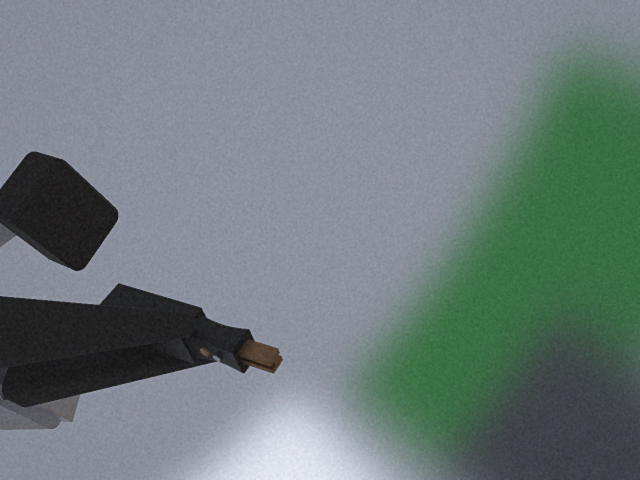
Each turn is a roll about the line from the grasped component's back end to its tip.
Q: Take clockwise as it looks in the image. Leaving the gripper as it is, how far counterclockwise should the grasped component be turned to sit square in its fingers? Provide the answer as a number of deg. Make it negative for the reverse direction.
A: +15
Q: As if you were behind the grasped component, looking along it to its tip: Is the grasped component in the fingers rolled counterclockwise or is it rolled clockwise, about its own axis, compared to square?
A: Counterclockwise
